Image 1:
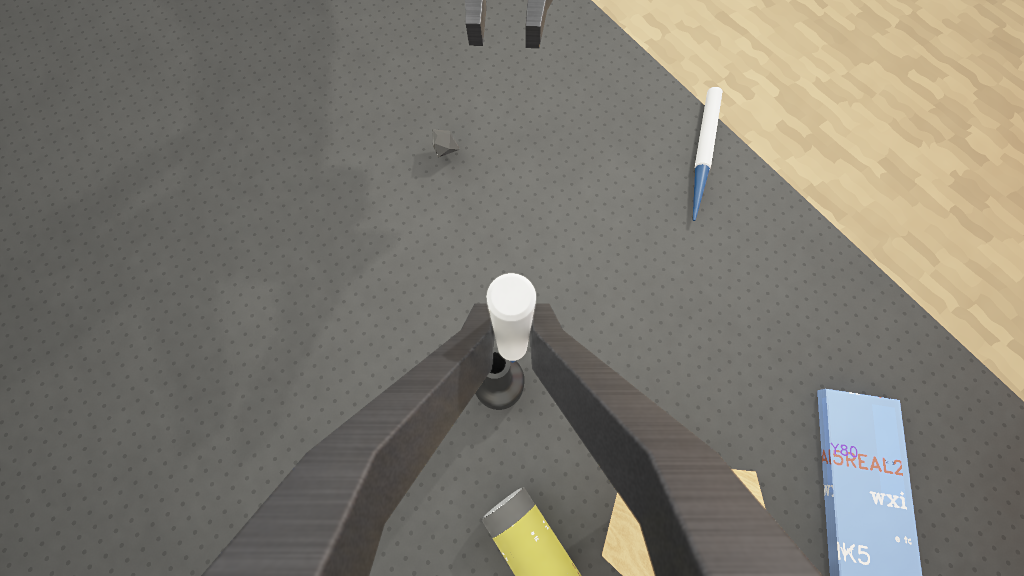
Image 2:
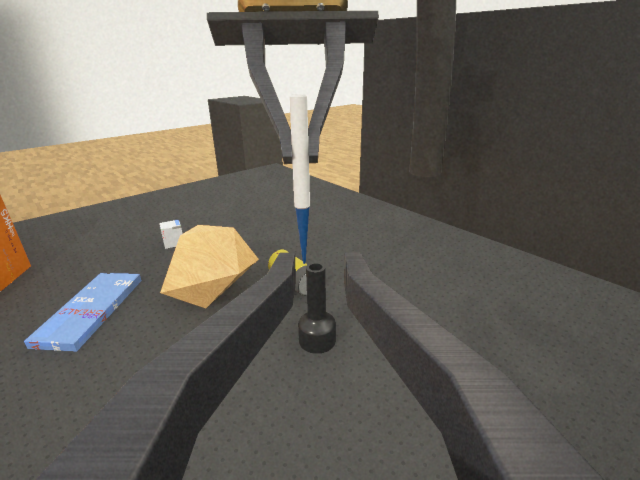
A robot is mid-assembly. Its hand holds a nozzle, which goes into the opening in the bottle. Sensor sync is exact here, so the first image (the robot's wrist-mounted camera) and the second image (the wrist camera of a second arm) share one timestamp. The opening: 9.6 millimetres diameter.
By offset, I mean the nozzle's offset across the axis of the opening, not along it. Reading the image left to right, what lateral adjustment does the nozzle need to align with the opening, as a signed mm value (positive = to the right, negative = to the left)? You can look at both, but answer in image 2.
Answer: +7.8 mm
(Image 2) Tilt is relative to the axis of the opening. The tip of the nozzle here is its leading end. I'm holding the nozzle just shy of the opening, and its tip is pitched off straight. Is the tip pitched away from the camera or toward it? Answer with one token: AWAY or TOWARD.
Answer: TOWARD
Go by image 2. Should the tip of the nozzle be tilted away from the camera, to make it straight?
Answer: Yes
